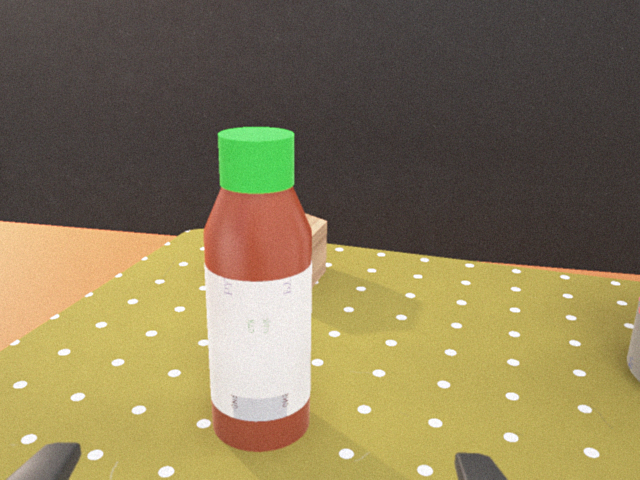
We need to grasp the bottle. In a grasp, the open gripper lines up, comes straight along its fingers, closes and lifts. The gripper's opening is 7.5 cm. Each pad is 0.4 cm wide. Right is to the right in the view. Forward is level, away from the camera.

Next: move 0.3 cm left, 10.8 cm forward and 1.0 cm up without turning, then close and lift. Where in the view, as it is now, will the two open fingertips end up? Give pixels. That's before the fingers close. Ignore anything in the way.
[175, 228] and [387, 233]

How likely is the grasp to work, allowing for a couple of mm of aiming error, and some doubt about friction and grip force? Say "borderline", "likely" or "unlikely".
unlikely
